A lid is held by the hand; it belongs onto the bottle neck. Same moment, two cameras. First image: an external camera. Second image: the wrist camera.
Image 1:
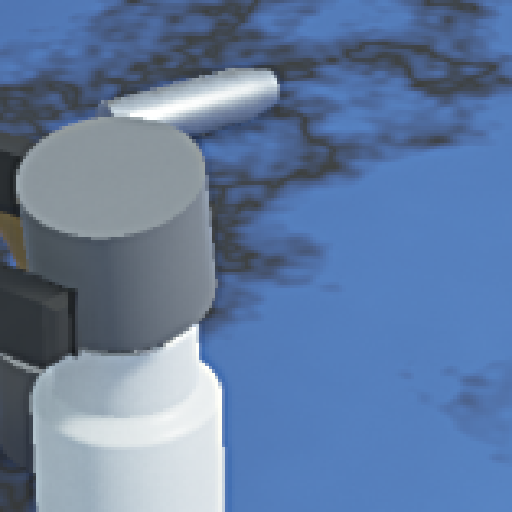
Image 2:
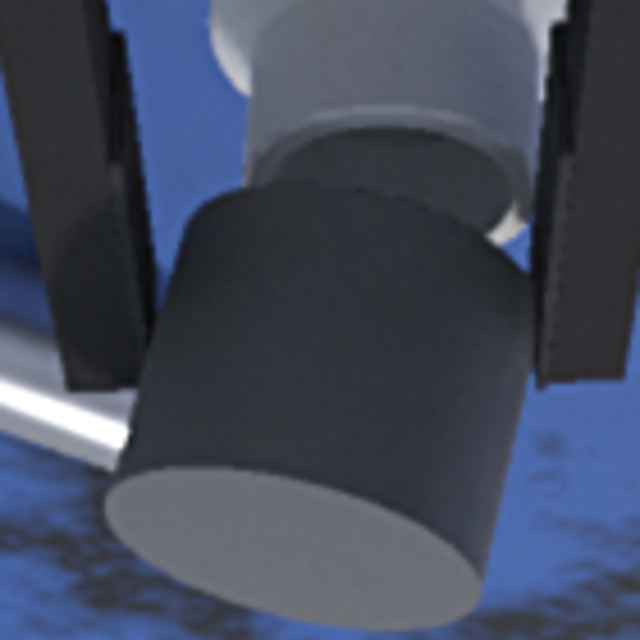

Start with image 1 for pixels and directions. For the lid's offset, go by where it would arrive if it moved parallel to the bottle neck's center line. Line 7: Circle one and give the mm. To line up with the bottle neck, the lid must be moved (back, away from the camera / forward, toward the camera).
Back, away from the camera, 2.6 mm
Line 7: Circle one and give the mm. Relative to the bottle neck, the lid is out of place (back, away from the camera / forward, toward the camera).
Forward, toward the camera, 2.6 mm
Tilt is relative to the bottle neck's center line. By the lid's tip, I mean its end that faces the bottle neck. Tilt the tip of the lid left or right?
Left
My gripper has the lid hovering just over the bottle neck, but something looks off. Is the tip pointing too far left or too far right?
Too far right.
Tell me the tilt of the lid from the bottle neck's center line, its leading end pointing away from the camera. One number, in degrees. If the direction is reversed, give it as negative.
10
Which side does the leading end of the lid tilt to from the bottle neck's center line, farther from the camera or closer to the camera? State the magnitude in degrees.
10 degrees farther
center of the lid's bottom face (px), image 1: (124, 290)
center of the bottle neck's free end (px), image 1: (123, 314)
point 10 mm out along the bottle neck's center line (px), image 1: (121, 254)
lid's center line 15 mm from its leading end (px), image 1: (114, 209)
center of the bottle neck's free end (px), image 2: (390, 195)
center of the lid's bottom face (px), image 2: (361, 276)
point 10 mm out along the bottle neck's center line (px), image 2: (385, 318)
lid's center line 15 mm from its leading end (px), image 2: (312, 469)
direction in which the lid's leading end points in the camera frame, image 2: [0.23, -0.89, 0.40]
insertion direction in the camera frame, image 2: [0.06, -0.88, 0.47]
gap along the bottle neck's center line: 5.5 mm
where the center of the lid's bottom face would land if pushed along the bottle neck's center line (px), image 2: (365, 208)
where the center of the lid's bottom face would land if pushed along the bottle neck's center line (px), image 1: (125, 324)
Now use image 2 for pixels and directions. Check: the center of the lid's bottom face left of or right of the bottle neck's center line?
left
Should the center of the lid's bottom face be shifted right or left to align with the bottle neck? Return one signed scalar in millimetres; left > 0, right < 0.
-1.8
